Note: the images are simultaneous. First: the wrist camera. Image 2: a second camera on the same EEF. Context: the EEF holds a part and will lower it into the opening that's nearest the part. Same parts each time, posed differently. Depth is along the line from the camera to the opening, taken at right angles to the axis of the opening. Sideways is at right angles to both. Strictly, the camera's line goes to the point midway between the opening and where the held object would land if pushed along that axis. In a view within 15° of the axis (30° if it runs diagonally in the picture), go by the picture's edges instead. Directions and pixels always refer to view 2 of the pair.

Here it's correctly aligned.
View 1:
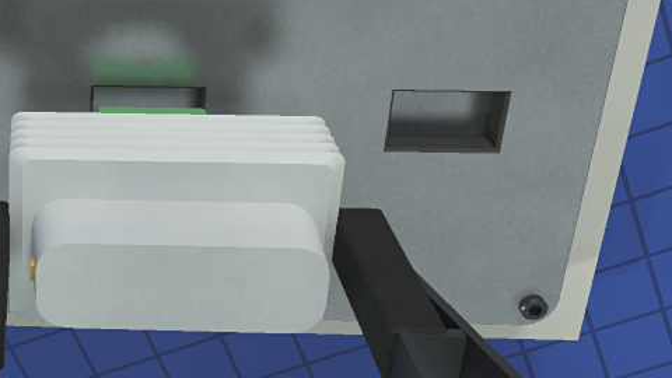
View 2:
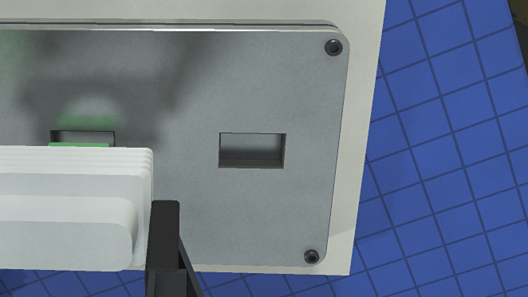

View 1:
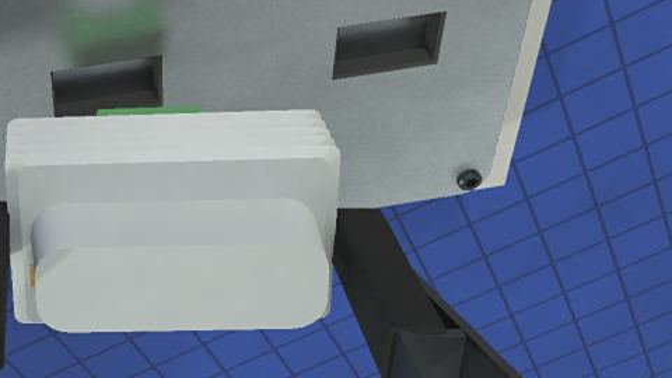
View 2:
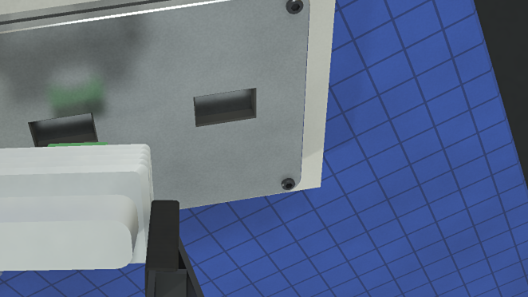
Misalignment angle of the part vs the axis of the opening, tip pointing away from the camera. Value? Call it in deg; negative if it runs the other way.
12
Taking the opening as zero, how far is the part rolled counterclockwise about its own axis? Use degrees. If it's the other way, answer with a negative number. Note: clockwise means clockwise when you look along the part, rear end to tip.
-3
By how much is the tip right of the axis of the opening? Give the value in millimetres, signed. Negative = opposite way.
6
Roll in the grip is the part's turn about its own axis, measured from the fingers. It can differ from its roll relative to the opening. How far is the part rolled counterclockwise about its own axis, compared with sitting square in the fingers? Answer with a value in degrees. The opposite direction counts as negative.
3

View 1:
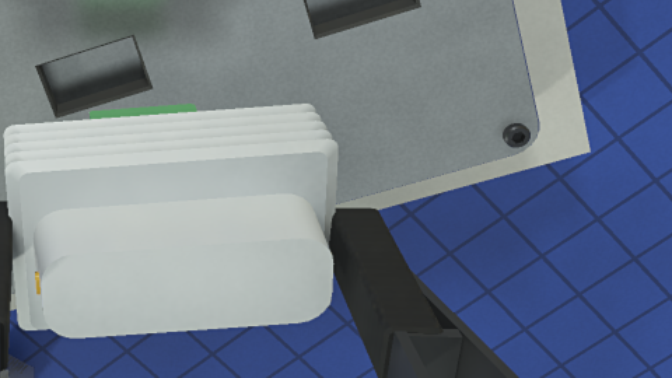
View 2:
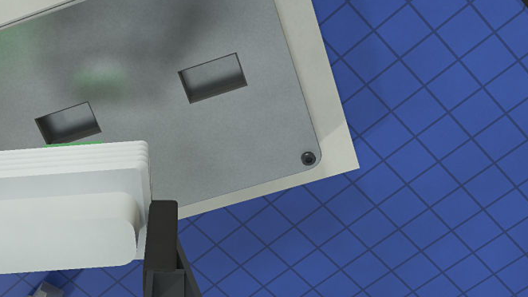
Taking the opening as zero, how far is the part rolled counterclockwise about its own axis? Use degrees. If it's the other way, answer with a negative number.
-16
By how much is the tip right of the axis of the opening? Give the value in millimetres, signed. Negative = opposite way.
7
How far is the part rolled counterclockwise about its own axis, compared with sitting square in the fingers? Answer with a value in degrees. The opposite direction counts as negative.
4

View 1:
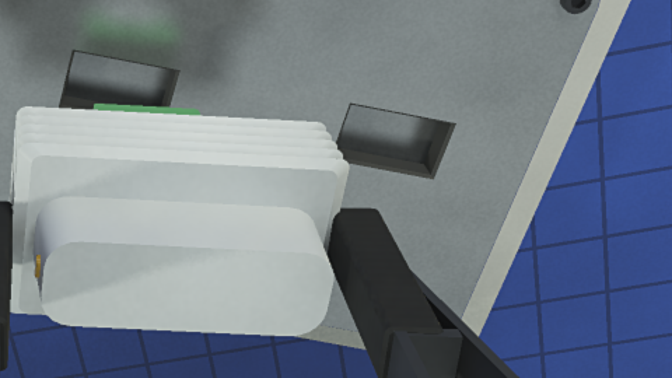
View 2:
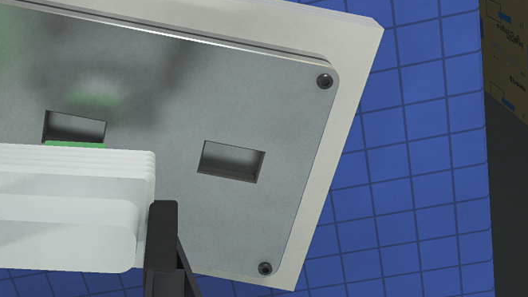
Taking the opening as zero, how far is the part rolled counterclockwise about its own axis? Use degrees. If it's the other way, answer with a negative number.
7
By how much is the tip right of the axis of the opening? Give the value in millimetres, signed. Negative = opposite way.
3
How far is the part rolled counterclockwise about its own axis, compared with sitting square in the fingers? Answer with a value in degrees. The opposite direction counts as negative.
-4

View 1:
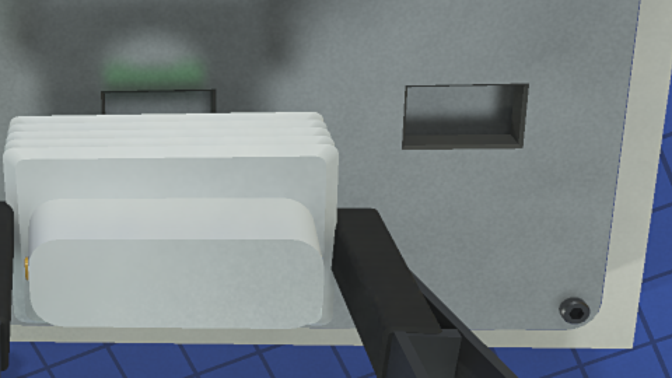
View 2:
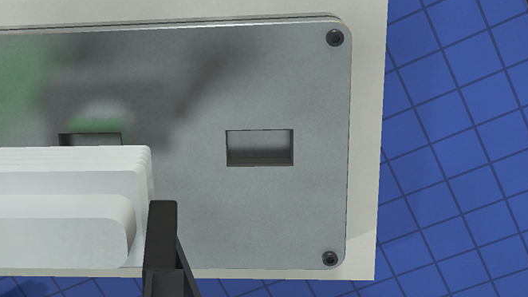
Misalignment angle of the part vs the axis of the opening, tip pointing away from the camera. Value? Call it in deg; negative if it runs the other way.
0
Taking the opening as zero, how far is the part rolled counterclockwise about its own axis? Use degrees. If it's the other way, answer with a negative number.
0
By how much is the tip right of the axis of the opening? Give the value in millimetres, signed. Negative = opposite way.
0
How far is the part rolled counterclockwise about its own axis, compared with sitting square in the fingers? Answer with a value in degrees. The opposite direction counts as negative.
4

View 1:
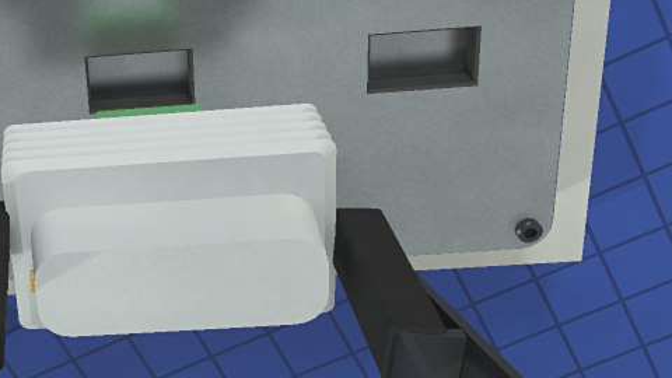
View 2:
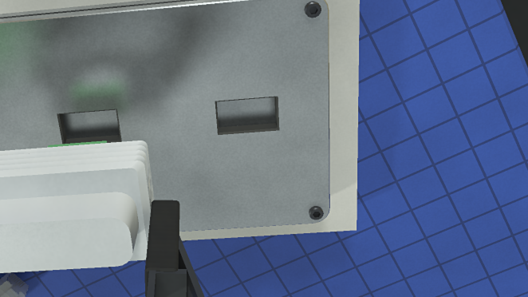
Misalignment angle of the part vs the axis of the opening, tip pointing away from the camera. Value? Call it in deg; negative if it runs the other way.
0
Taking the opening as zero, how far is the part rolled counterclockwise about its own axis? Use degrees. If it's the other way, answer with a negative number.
0
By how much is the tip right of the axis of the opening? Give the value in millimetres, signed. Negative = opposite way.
0
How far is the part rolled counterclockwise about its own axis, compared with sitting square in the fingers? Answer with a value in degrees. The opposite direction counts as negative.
6
